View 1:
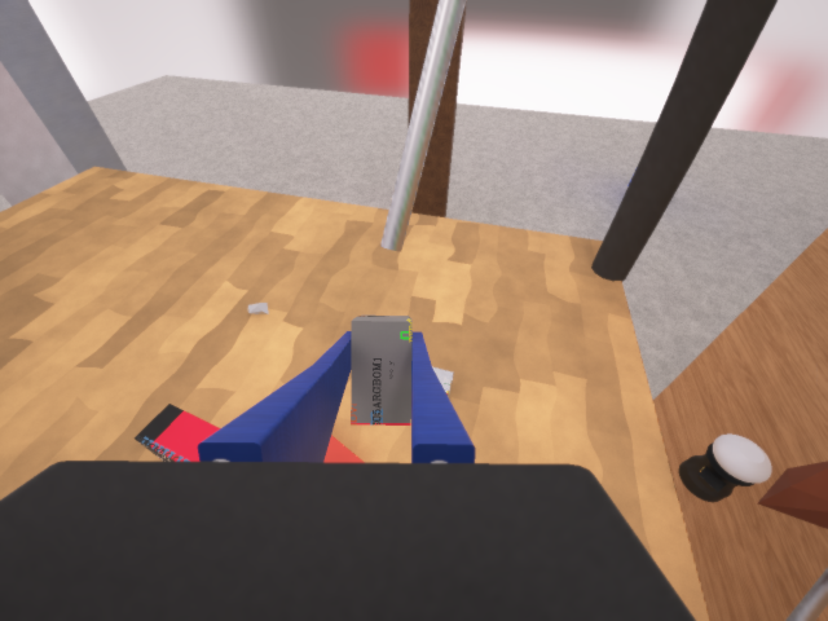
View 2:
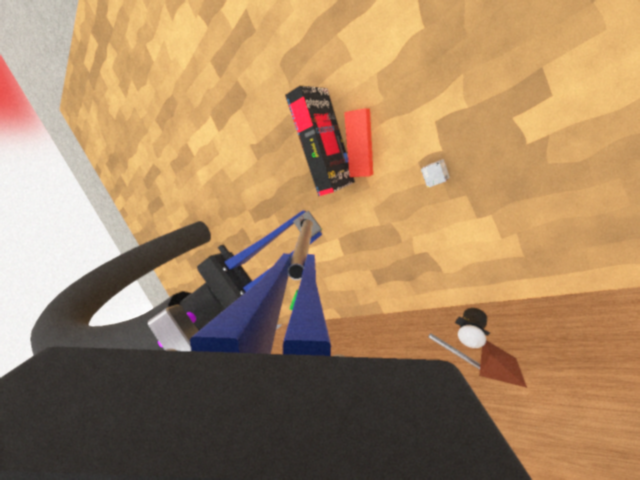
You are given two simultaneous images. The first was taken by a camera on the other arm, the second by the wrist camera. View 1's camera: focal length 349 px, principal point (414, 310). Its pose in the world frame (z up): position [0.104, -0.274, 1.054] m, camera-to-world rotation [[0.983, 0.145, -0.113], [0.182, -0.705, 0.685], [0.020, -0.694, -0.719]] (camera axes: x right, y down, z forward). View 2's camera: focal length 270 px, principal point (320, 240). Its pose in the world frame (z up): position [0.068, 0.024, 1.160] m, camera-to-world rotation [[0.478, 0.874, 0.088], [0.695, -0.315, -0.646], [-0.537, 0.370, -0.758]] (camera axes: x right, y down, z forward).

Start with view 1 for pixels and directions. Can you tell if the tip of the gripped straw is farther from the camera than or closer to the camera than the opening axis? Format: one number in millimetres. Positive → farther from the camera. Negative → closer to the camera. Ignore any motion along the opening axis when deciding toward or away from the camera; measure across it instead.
-1
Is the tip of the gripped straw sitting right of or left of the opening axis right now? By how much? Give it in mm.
Right, 6 mm
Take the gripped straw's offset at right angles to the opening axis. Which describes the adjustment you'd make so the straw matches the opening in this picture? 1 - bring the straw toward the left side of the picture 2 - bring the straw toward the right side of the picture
1
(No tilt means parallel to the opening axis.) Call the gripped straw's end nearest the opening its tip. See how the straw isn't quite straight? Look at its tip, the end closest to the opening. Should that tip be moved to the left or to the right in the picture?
Right
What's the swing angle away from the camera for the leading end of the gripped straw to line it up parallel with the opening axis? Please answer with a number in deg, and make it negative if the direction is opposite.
-15
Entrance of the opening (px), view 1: (377, 316)
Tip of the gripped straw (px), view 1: (390, 248)
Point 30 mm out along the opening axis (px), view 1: (378, 249)
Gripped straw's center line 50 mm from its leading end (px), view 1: (420, 129)
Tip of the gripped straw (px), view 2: (307, 224)
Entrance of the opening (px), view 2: (305, 223)
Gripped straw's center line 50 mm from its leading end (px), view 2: (304, 238)
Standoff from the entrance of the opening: 30 mm
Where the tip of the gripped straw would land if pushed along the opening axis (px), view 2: (308, 227)
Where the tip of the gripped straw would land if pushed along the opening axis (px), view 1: (390, 316)
